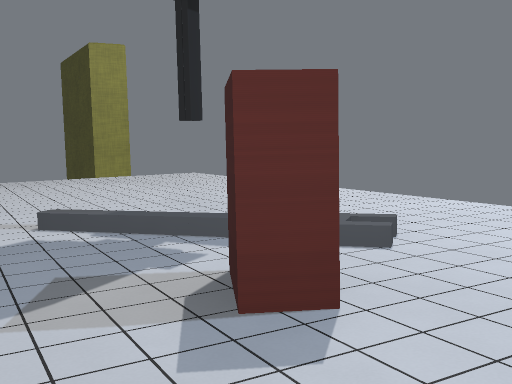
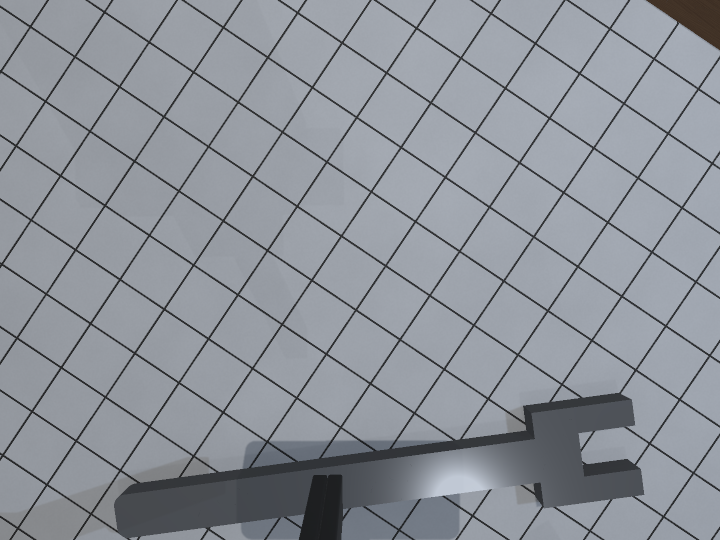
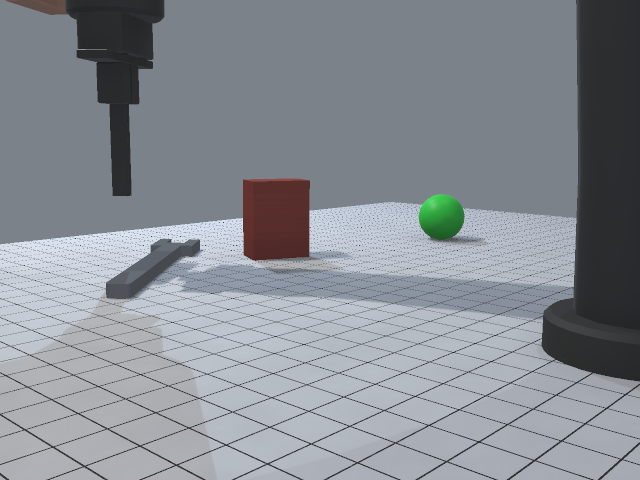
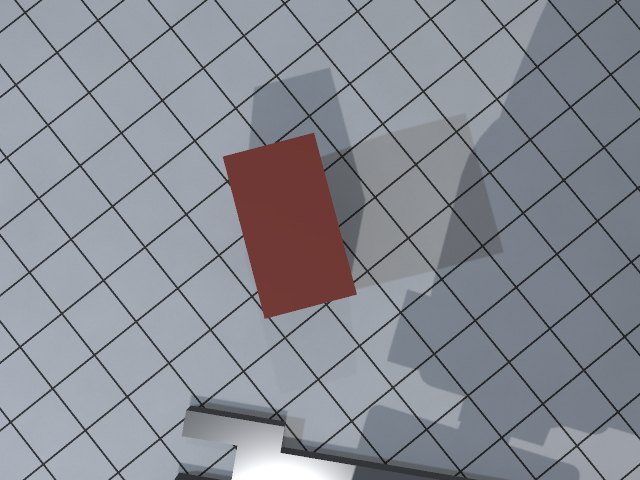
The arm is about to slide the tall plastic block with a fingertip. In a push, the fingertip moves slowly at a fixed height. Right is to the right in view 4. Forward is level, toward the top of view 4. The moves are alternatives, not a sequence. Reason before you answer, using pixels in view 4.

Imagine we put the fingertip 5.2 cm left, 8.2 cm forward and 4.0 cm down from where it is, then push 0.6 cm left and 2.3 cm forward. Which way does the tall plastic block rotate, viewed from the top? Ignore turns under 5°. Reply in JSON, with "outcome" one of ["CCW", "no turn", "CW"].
Center of mass: [293, 231]
Path: [325, 348] to [309, 286]
The line of the push goes through the center of mass.
That leaves almost no lever to turn it.
Answer: {"outcome": "no turn"}

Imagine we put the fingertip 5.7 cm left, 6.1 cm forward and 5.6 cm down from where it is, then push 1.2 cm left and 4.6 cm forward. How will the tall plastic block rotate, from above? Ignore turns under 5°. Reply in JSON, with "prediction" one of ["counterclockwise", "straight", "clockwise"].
Center of mass: [293, 231]
Path: [311, 396] to [281, 279]
Looking along the push, its line passes 1.0 cm left of the center of mass.
Pushing on the left turns it clockwise.
Answer: {"prediction": "clockwise"}

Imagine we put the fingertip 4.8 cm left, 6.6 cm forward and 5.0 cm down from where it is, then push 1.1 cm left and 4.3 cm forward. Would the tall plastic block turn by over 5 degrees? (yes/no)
Center of mass: [293, 231]
Path: [334, 388] to [306, 278]
Looking along the push, its line passes 0.1 cm left of the center of mass.
That leaves almost no lever to turn it.
Answer: no
